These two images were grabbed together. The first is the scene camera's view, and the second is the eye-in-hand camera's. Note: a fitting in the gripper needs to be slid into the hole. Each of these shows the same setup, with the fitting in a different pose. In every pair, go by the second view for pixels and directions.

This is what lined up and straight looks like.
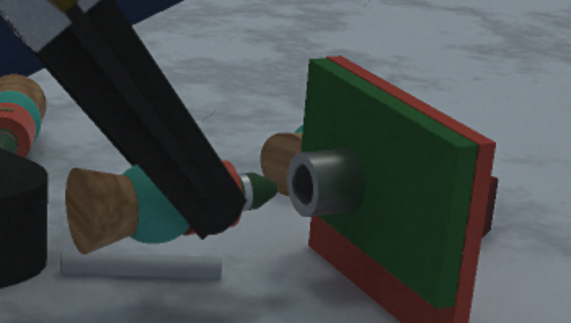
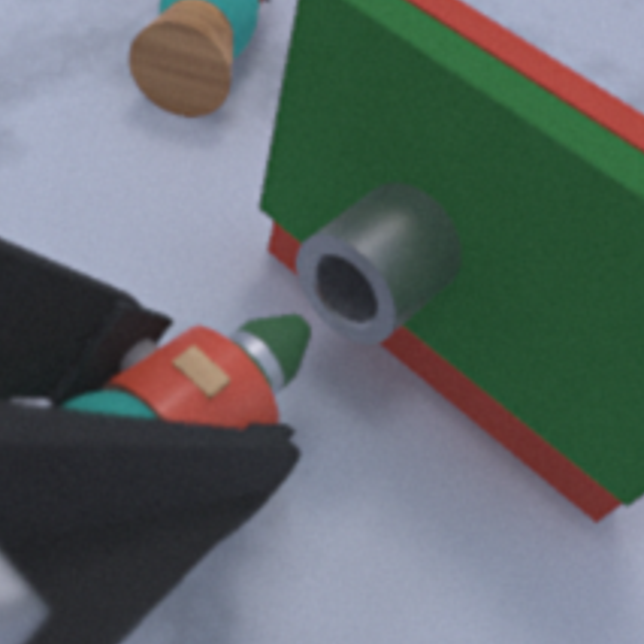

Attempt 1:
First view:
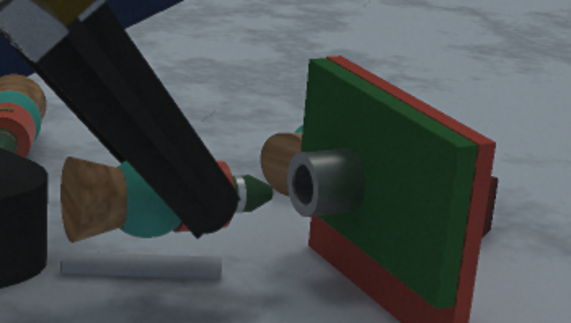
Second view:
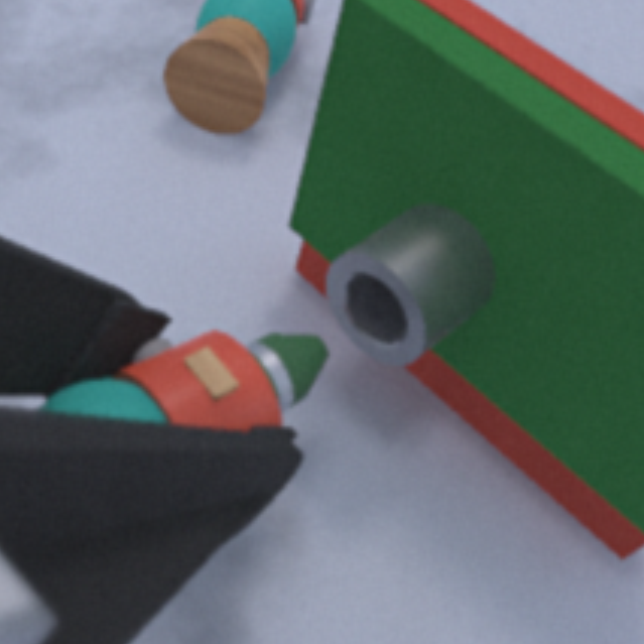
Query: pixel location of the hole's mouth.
(373, 311)
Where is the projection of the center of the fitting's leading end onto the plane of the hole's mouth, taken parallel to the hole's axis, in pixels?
(365, 313)
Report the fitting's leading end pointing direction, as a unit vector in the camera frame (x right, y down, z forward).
[0.82, -0.46, 0.34]

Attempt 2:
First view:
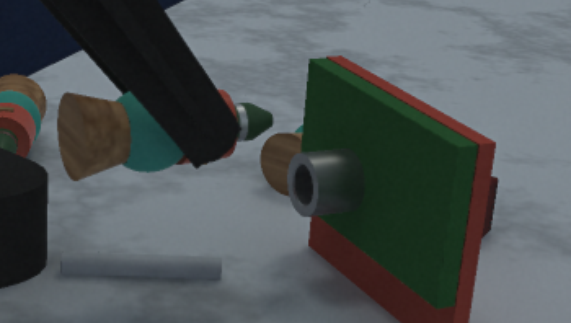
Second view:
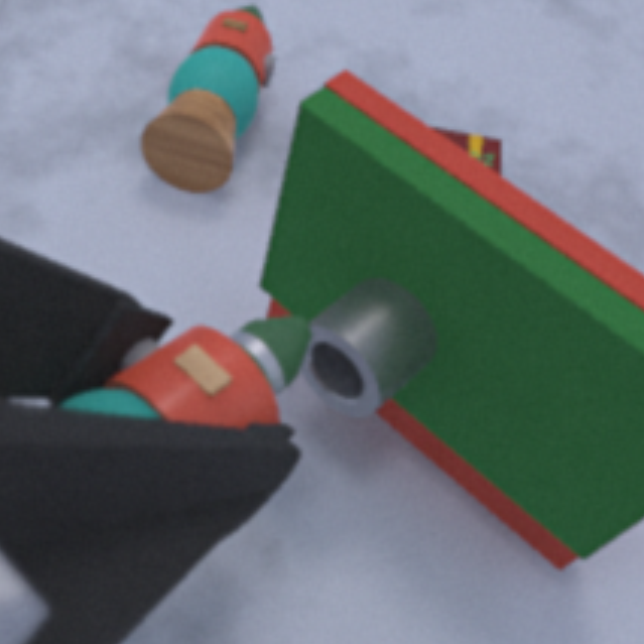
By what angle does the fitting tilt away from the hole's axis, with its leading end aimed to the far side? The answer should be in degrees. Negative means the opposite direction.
0
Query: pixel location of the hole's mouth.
(334, 372)
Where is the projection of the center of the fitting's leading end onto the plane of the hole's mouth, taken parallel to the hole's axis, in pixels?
(350, 288)
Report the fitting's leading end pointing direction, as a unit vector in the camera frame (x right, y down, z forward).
[0.74, -0.58, 0.36]

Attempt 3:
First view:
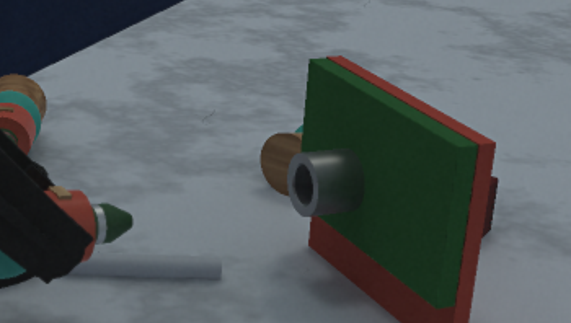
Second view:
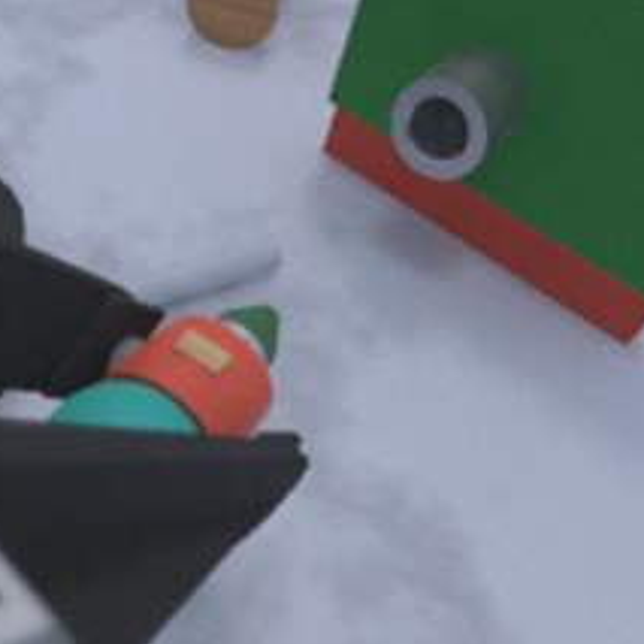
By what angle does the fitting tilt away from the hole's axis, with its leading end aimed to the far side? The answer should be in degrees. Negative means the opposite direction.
+5
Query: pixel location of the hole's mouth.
(437, 131)
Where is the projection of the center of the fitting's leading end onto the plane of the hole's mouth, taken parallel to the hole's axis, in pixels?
(450, 154)
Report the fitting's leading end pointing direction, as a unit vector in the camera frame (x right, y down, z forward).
[0.58, -0.62, 0.54]
